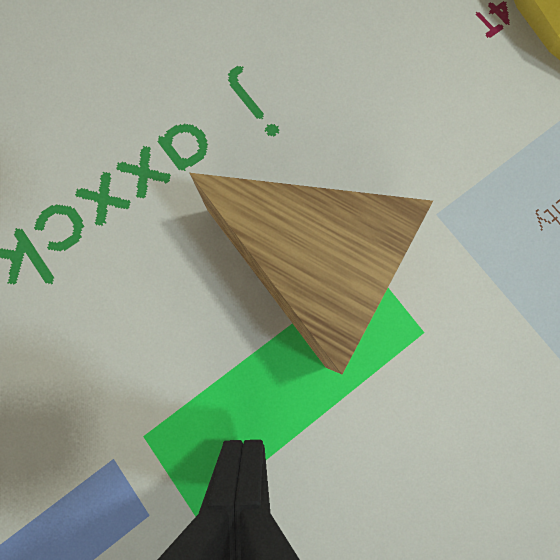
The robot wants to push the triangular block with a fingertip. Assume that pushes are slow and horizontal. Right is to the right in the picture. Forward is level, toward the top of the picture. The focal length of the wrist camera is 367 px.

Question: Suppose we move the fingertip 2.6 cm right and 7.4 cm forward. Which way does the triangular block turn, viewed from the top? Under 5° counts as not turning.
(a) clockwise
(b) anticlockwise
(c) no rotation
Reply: b

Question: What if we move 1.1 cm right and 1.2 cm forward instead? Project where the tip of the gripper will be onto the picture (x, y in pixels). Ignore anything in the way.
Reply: (278, 433)

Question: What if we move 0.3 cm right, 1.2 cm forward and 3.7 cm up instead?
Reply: (243, 474)
